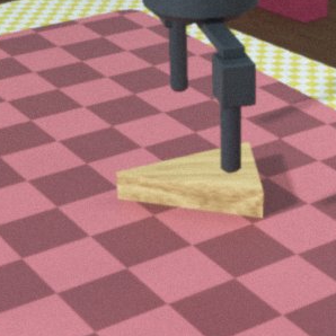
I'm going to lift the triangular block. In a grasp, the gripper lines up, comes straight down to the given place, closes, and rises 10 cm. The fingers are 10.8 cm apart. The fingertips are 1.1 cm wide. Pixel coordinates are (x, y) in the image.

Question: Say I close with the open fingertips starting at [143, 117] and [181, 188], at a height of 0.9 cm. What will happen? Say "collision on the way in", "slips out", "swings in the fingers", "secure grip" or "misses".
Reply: collision on the way in
